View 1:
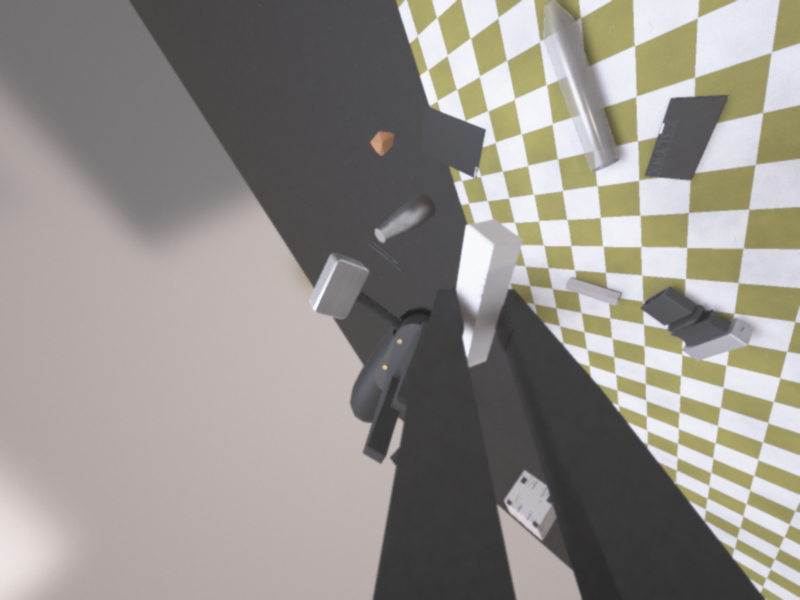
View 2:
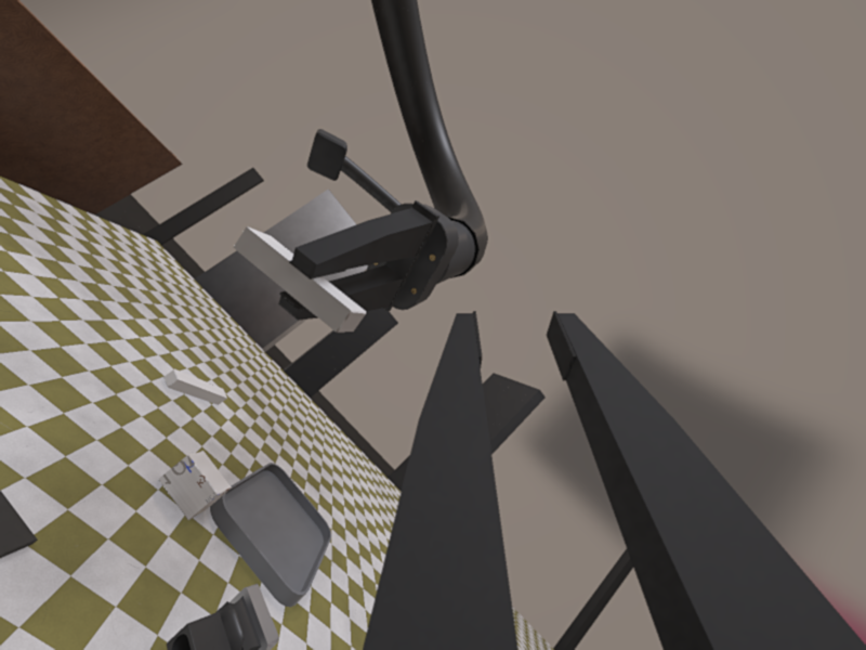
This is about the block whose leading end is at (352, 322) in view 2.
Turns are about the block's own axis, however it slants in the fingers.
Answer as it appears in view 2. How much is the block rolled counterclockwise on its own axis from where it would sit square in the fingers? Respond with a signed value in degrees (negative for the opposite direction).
-23
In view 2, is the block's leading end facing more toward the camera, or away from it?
Toward
